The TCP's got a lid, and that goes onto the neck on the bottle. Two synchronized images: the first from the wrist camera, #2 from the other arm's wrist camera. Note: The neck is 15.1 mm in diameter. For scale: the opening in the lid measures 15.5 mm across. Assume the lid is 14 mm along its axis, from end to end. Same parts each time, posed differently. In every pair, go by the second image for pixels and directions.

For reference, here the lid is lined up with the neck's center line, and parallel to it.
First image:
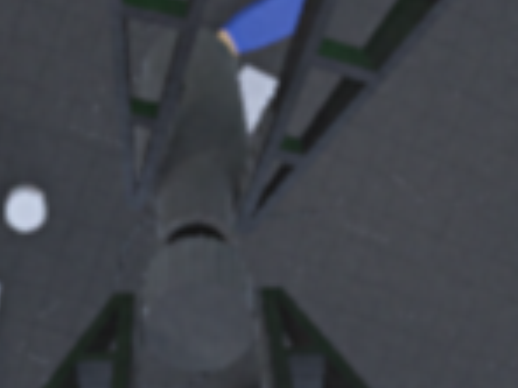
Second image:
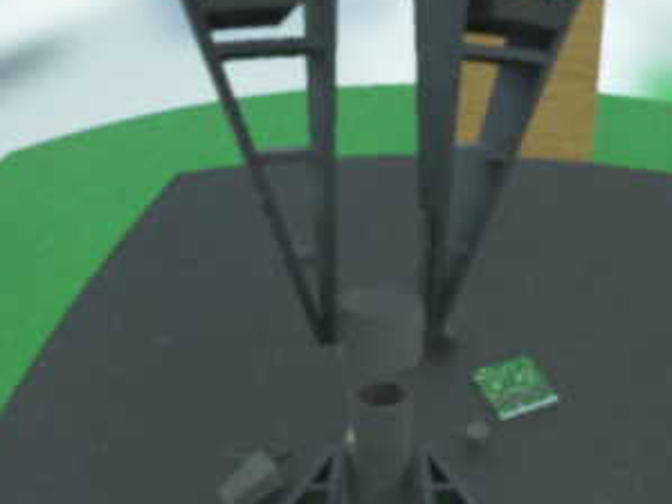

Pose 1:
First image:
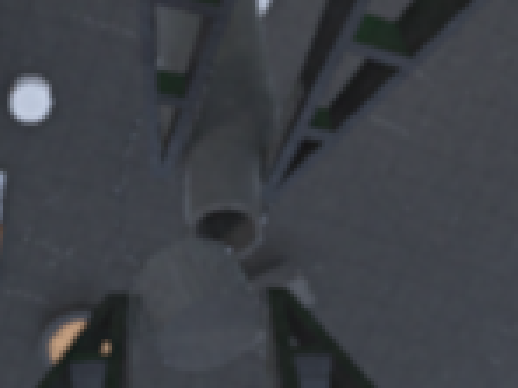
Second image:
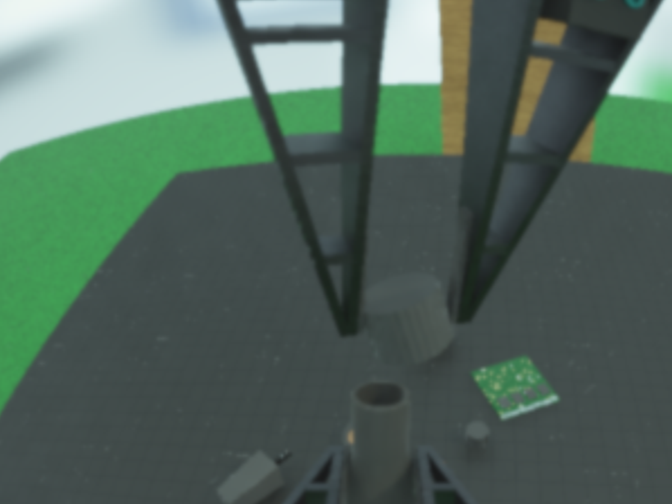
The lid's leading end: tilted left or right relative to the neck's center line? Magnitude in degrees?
17.5 degrees right

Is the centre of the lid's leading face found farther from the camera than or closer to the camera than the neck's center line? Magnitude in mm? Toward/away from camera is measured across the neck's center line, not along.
1.4 mm farther

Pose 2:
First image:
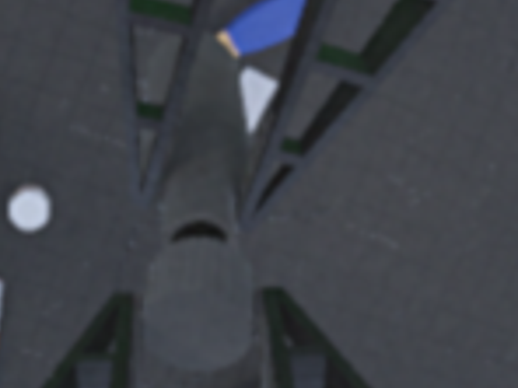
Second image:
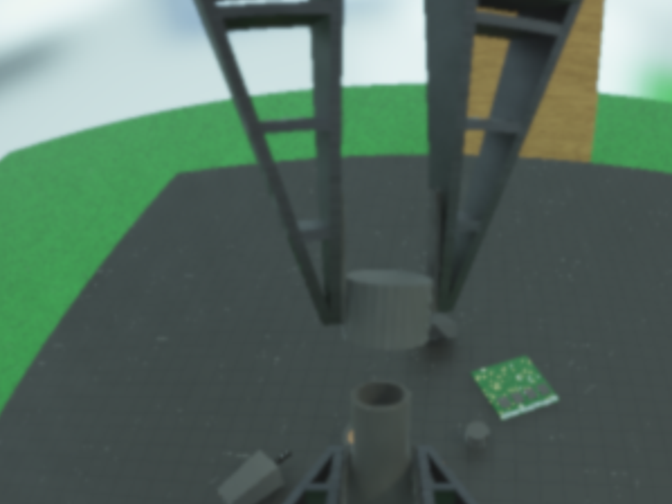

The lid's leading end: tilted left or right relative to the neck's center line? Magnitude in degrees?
2.8 degrees left

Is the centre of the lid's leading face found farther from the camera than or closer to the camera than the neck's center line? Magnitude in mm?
3.7 mm closer
